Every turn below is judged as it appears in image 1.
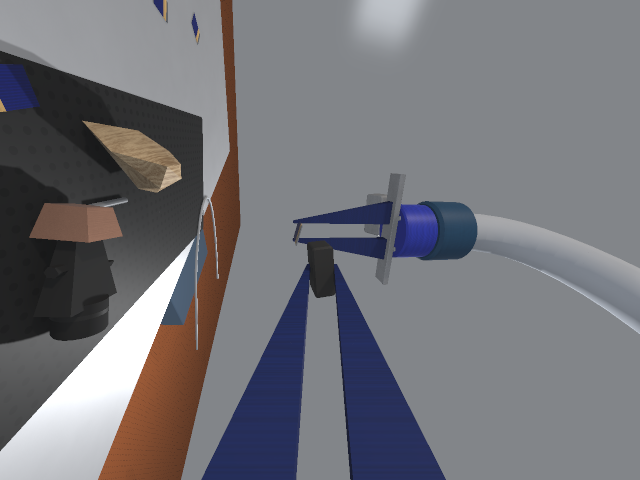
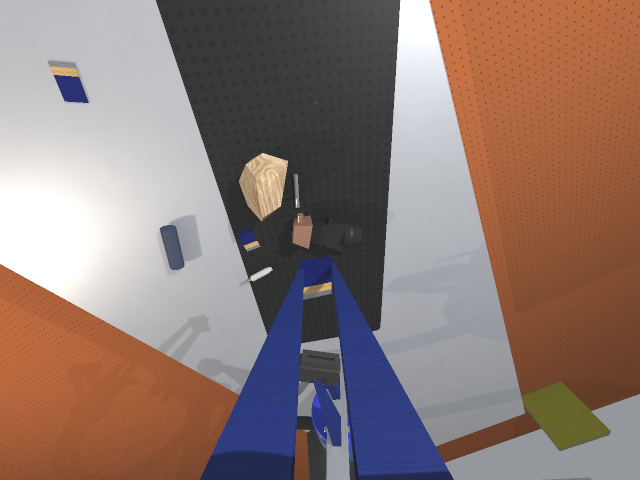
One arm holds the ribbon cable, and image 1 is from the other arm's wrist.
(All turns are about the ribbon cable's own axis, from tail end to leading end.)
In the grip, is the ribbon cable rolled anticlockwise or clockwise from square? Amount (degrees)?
Clockwise, 14.2°
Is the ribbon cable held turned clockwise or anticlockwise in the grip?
Clockwise
